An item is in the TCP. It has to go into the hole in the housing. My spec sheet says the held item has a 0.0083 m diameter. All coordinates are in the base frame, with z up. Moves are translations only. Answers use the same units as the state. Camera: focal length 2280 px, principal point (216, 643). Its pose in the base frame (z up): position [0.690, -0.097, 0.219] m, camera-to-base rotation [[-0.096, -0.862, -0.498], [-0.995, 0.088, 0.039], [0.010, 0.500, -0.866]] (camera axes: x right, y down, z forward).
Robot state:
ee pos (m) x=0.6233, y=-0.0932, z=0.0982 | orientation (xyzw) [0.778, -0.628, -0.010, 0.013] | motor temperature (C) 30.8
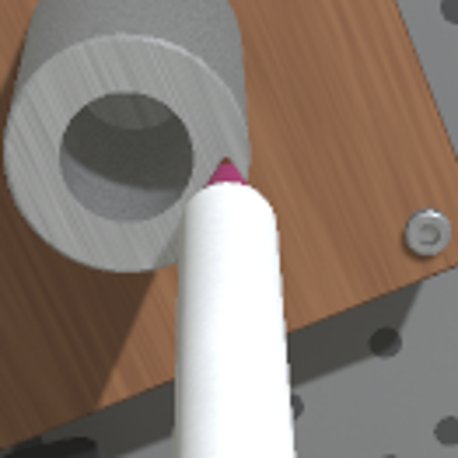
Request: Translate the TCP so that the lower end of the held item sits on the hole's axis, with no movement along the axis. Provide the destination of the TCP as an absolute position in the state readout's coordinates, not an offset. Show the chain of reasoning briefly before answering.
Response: Now at x=0.6233, y=-0.0932, z=0.0982
Move by x=0.0011, y=0.0091, z=0.0000
x: 0.6233 + 0.0011 = 0.6244
y: -0.0932 + 0.0091 = -0.0841
z: 0.0982 + 0.0000 = 0.0982
So: x=0.6244, y=-0.0841, z=0.0982
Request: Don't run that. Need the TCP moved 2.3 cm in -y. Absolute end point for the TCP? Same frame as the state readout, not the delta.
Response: x=0.6233, y=-0.1162, z=0.0982
